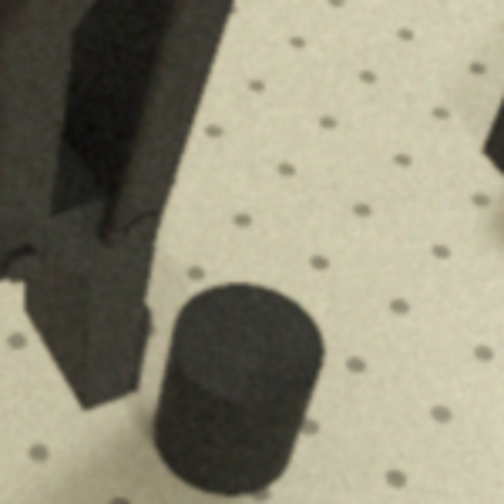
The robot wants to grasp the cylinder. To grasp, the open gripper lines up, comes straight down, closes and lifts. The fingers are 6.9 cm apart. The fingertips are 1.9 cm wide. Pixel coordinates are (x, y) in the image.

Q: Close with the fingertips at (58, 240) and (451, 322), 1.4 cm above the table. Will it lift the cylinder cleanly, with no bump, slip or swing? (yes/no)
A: no
